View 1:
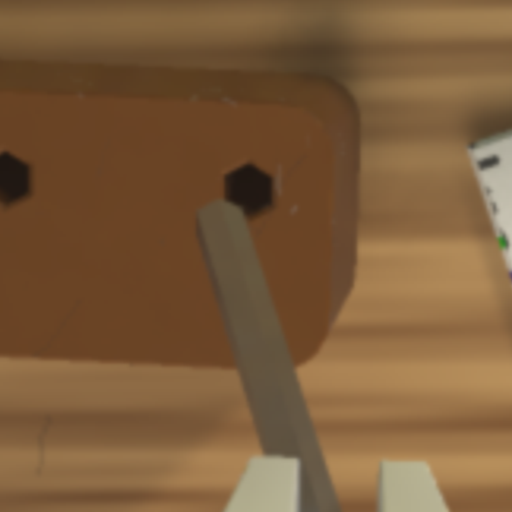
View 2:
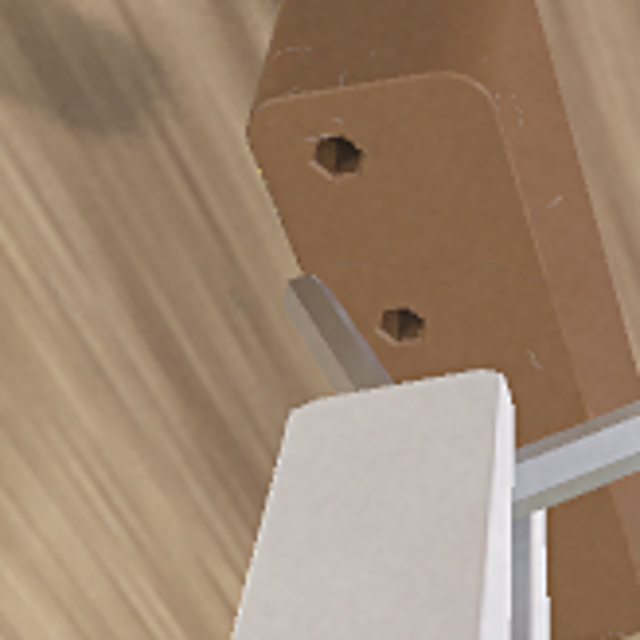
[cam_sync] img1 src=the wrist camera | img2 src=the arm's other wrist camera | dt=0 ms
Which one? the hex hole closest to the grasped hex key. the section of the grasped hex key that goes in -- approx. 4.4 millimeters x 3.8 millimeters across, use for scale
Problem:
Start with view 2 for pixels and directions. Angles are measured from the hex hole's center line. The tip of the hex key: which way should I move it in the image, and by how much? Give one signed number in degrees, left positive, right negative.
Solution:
-14°

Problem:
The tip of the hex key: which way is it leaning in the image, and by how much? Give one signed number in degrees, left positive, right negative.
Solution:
14°

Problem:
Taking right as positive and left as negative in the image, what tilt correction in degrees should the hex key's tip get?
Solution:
14°

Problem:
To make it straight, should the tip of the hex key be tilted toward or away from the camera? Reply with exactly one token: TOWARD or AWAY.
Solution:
TOWARD
